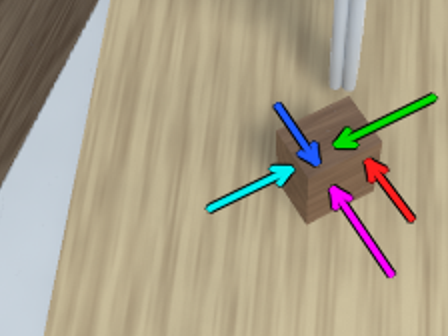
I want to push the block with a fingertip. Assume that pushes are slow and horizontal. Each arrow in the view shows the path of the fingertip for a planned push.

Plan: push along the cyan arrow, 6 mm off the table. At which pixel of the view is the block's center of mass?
(327, 162)

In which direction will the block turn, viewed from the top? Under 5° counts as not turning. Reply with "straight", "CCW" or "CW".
CW
